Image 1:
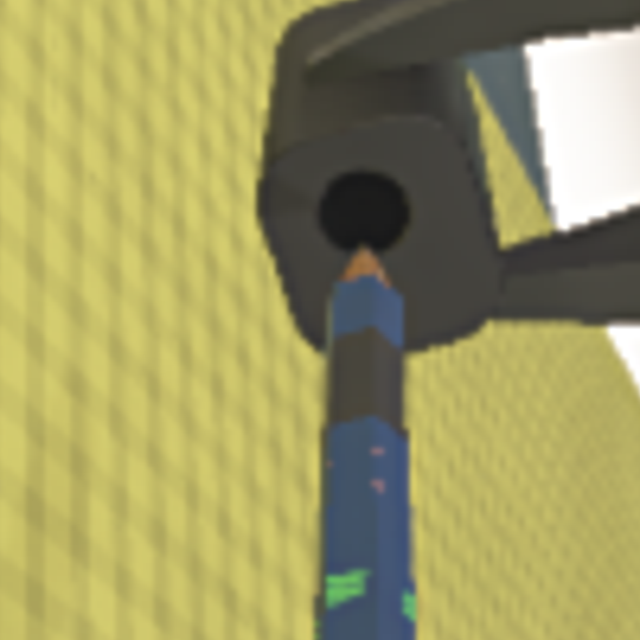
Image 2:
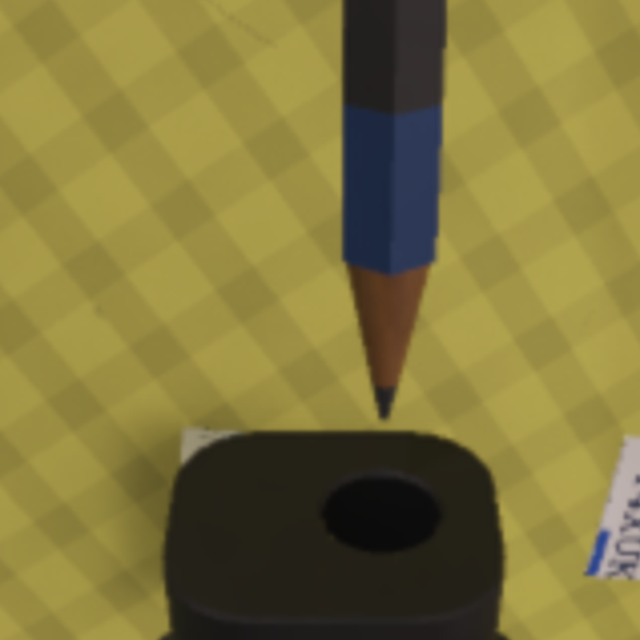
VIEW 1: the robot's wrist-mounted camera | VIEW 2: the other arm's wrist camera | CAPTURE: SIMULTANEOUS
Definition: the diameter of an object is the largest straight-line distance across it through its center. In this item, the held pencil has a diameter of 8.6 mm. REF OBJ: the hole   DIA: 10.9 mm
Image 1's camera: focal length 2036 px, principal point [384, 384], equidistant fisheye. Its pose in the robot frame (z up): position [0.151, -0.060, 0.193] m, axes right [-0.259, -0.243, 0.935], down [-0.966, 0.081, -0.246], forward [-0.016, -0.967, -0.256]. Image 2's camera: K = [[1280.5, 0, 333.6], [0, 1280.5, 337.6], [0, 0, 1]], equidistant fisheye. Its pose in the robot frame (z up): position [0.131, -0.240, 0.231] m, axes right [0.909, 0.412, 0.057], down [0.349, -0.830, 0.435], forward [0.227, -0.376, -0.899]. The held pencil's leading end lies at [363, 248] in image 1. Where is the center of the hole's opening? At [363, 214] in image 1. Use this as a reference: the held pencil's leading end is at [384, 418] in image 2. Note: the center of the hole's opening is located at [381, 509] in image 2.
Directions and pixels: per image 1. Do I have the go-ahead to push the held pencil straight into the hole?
Yes. It's lined up and straight, so slide it straight in.
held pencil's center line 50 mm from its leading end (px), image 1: [364, 455]
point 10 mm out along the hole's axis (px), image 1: [363, 246]
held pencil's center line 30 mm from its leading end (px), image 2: [392, 97]
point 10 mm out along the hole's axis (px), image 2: [383, 423]
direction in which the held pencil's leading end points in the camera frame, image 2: [0.00, 0.84, 0.55]
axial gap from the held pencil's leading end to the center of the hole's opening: 10.5 mm
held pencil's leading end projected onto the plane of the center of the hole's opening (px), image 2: [381, 509]
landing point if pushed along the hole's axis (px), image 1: [363, 214]
